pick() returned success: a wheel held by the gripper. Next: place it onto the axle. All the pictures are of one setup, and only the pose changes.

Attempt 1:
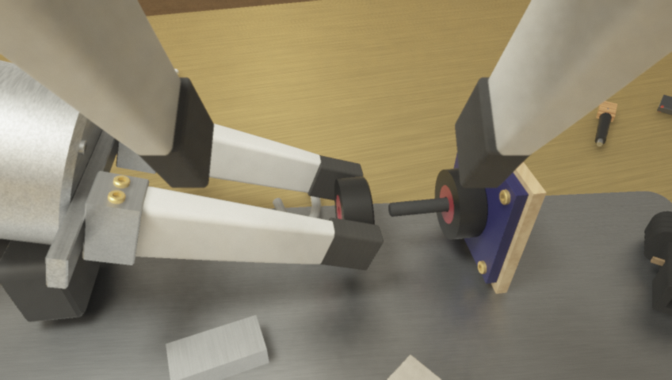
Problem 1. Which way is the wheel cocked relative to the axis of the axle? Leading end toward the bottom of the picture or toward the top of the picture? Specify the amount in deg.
0°

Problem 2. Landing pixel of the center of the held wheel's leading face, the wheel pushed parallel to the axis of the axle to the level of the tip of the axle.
(389, 209)

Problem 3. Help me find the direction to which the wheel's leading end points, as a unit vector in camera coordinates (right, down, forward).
[0.99, -0.09, 0.11]

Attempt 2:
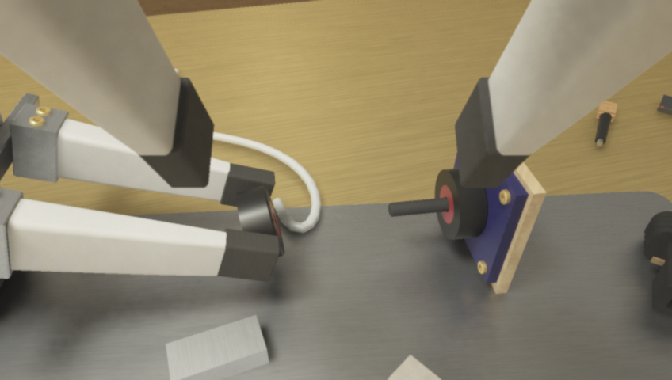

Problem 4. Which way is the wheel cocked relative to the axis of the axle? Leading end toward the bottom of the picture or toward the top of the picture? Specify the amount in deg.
Up, 11°

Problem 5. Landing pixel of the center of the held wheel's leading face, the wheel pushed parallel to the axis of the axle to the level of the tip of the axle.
(388, 209)

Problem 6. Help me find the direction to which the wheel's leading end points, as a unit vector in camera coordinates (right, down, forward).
[0.96, -0.27, 0.08]

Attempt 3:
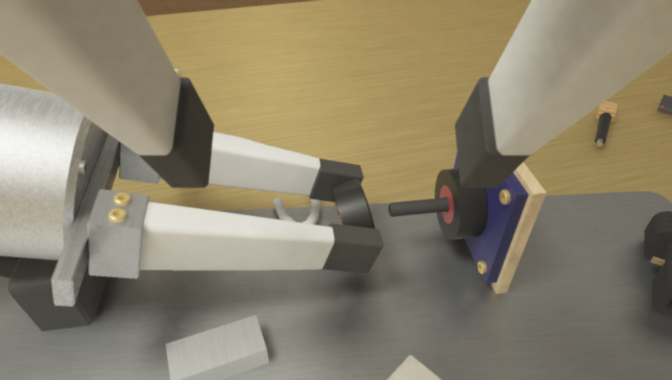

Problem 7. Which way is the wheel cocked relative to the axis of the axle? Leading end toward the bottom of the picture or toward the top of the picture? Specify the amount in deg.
Up, 11°

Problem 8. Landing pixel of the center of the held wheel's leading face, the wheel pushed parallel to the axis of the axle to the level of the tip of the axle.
(388, 210)

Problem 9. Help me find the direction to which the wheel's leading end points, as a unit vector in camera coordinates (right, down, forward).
[0.96, -0.28, 0.03]

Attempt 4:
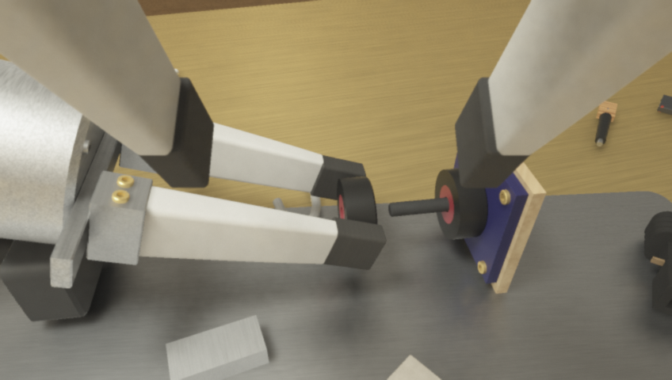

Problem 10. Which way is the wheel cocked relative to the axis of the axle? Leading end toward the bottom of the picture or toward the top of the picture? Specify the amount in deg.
0°

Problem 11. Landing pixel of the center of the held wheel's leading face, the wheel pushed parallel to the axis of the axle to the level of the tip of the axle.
(389, 209)

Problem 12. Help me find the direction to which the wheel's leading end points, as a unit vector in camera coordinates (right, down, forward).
[0.99, -0.09, 0.11]

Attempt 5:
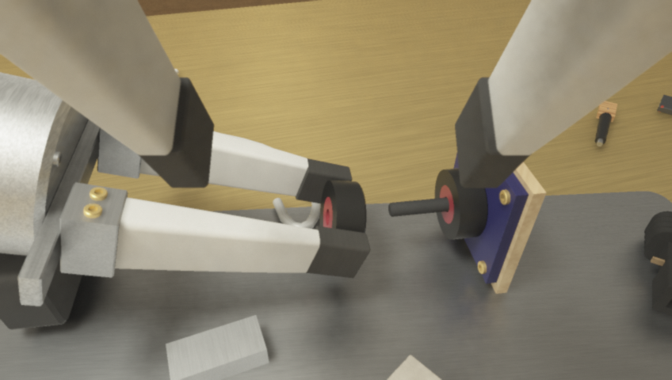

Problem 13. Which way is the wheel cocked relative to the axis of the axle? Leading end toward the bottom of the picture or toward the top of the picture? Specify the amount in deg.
Down, 7°

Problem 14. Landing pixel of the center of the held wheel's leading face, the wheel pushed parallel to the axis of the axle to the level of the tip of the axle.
(391, 214)

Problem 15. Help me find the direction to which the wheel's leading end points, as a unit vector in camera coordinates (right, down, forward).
[0.97, 0.04, 0.24]

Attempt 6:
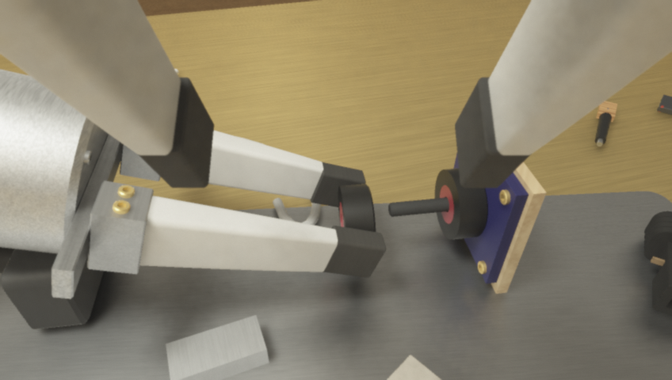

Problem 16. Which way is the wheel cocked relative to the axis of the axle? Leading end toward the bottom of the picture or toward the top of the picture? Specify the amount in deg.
Down, 1°

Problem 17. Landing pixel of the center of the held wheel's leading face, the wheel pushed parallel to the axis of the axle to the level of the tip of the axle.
(390, 217)

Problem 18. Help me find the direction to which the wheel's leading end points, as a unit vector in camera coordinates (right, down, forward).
[0.99, -0.08, 0.07]

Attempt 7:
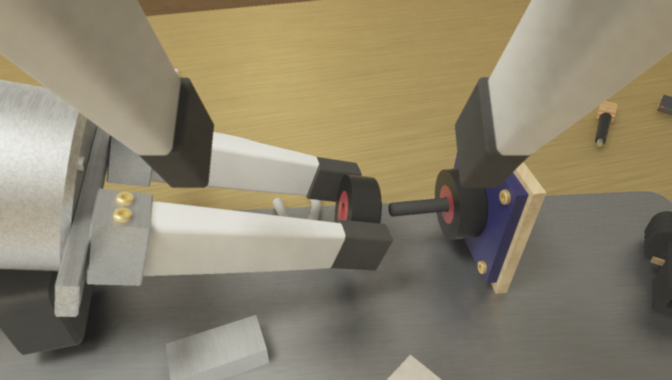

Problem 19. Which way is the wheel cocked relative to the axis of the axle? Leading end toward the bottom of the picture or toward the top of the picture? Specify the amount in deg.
Down, 10°

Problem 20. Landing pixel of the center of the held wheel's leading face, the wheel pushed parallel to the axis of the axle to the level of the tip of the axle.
(390, 211)

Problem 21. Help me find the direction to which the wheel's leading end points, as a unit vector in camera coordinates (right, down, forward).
[0.97, 0.09, 0.21]
